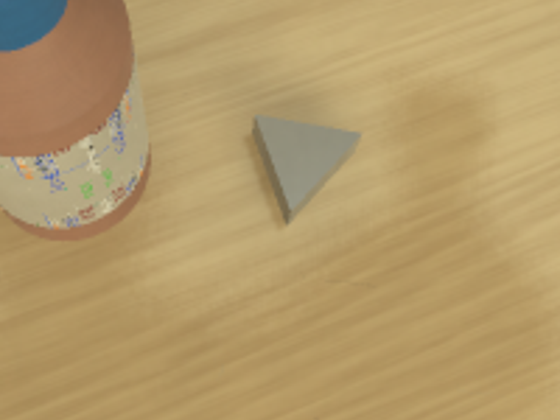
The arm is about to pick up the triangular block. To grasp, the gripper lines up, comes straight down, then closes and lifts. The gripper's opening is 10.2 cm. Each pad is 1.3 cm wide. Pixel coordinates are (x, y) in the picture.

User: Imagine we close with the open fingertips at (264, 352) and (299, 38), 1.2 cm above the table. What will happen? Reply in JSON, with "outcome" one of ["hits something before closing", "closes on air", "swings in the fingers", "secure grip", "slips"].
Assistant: {"outcome": "secure grip"}
